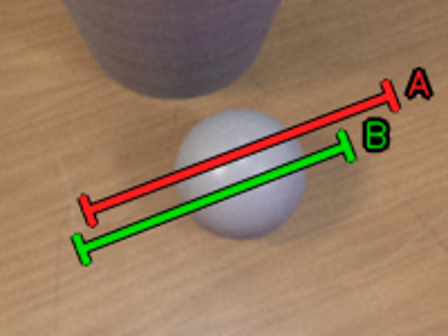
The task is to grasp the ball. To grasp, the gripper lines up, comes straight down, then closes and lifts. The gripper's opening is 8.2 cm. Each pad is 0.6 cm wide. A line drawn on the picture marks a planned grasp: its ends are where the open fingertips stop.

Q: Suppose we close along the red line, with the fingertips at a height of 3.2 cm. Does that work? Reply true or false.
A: false
